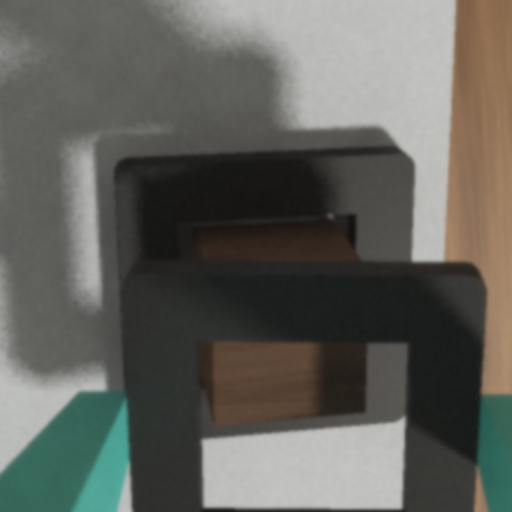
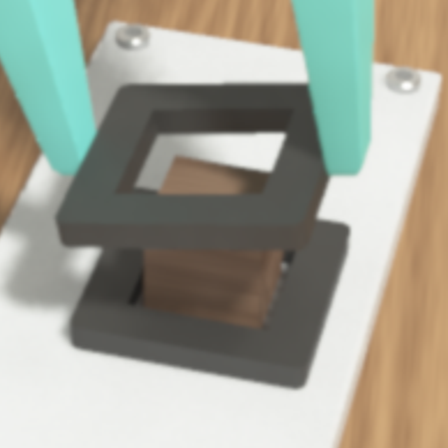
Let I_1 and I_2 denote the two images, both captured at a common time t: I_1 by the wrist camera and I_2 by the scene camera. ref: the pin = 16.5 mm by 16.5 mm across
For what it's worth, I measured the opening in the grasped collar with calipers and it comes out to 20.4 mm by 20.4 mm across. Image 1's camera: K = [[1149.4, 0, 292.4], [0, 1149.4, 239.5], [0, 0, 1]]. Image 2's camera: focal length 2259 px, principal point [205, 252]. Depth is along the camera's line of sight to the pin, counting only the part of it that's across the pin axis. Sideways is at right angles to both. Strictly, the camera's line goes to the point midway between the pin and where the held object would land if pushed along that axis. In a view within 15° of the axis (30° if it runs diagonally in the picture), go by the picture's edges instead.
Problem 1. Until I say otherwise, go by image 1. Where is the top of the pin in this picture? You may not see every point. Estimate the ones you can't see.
[291, 348]

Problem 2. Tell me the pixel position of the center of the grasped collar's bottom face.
[303, 419]

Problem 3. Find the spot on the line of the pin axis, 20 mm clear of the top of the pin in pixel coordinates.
[333, 438]

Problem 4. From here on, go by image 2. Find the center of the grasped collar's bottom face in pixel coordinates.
[210, 176]

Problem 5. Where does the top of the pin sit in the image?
[217, 197]

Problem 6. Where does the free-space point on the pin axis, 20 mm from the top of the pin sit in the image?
[222, 78]

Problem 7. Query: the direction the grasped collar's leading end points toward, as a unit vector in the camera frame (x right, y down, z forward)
[0.16, 0.80, 0.57]

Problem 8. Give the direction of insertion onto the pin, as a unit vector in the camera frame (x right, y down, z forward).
[-0.03, 0.78, 0.62]

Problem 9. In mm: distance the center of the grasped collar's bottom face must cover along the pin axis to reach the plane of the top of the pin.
7.0 mm

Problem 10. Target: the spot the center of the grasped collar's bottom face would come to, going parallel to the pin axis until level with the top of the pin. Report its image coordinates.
[209, 217]

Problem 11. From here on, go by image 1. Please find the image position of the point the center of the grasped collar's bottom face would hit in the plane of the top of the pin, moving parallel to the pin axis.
[290, 389]

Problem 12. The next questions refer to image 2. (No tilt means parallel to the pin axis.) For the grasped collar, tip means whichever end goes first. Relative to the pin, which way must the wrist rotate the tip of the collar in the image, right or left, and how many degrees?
Left, 11 degrees

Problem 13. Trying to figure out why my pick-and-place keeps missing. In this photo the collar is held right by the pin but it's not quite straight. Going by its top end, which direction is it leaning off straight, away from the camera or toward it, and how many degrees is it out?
Away from the camera, 2°

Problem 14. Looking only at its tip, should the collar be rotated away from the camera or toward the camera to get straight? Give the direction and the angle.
Away from the camera, 2°

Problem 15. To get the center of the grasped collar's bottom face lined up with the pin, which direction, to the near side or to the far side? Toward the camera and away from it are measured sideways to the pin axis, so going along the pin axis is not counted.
Far side

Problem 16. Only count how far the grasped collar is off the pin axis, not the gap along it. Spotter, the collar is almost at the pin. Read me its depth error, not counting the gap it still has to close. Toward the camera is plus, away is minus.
+4.5 mm
